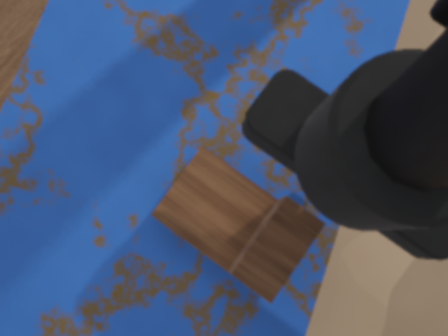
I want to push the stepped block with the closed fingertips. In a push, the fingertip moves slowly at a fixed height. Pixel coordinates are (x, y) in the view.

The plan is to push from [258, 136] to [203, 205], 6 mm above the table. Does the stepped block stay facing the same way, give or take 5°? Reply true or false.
false
